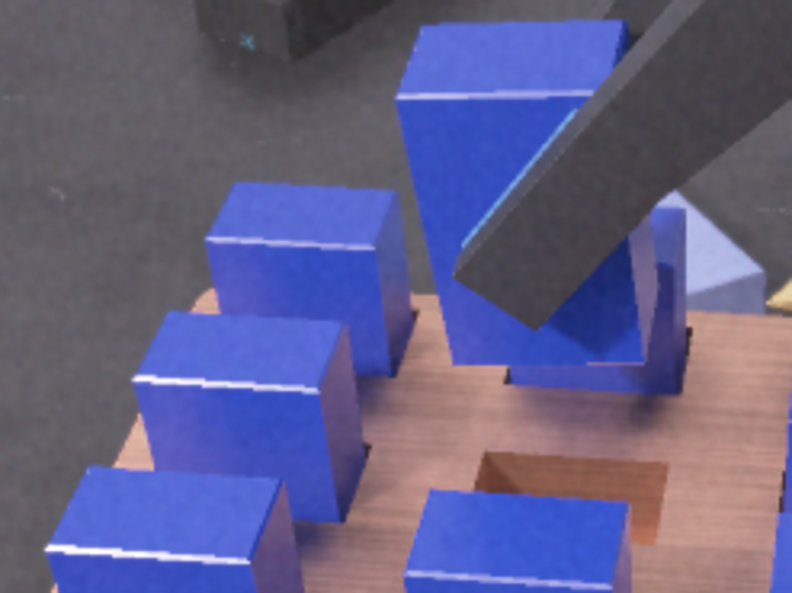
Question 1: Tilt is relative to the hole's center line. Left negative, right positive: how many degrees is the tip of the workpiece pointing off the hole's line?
5°

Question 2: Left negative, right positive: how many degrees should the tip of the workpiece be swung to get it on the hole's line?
-5°

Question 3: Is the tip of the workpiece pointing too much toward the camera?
No

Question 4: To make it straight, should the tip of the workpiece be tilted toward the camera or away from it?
The tip should be tilted 3° toward the camera.
